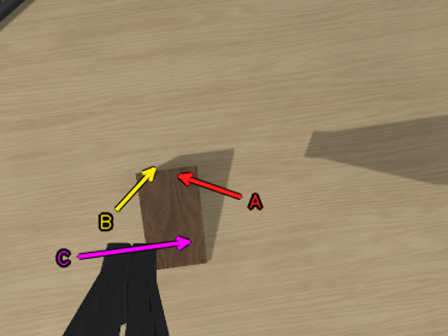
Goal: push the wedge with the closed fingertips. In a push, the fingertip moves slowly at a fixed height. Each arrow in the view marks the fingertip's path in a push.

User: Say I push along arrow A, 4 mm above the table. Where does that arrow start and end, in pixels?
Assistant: From [239, 196] to [180, 176]

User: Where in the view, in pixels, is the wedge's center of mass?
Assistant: [170, 206]

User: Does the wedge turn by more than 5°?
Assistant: Yes.
